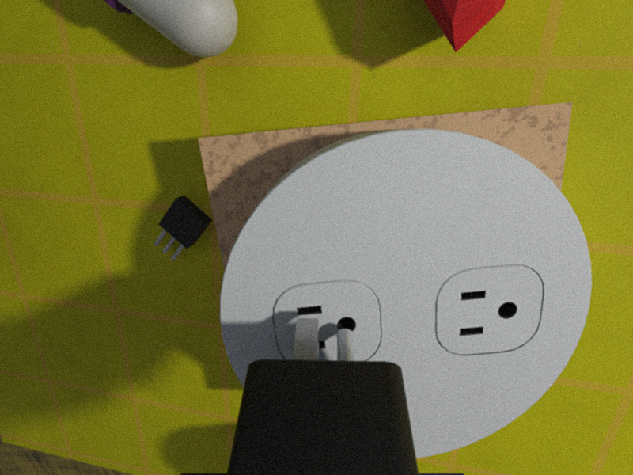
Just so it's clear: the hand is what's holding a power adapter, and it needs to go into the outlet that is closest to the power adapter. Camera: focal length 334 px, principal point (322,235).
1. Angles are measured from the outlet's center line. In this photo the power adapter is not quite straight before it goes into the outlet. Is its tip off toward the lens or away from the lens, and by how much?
Toward the lens, 23.8°
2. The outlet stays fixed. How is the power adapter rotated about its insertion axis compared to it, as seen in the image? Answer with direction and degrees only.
clockwise 5.1 degrees
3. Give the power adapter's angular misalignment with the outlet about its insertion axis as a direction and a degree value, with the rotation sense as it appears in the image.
clockwise 5.1 deg
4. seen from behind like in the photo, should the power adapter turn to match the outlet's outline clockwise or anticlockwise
anticlockwise
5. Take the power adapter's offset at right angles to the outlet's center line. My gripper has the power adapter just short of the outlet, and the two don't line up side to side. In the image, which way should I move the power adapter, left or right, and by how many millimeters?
Right, 0.9 mm
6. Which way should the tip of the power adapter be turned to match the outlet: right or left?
Left
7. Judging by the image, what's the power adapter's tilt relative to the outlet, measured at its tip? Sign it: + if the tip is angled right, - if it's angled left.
3.5°
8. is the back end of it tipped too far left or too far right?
left
